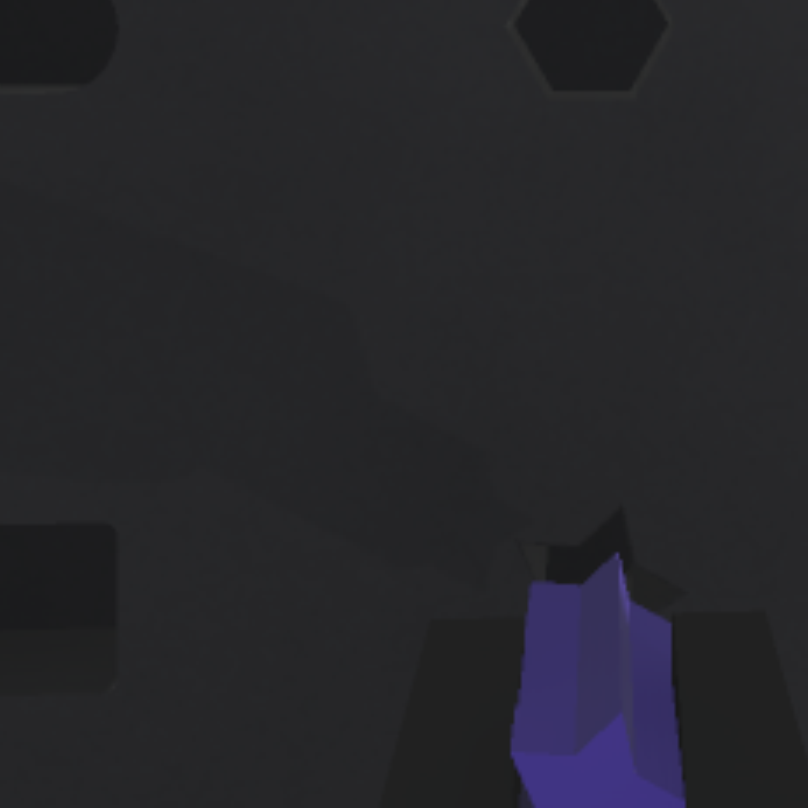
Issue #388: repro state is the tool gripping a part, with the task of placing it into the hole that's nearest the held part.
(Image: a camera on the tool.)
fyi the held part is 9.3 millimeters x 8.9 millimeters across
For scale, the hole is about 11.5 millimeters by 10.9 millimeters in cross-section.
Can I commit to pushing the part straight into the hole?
Yes. It's lined up and straight, so guide it straight in.
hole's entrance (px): [593, 595]
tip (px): [594, 625]
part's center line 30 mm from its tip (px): [591, 784]
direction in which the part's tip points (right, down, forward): [-0.07, 0.02, 1.00]
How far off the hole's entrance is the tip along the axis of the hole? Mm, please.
Unclear from nearly end-on: probably 0 to 13 mm. A look from the side would help.
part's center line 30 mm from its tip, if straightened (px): [593, 784]
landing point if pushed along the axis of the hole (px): [594, 592]
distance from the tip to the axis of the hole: 0.2 mm
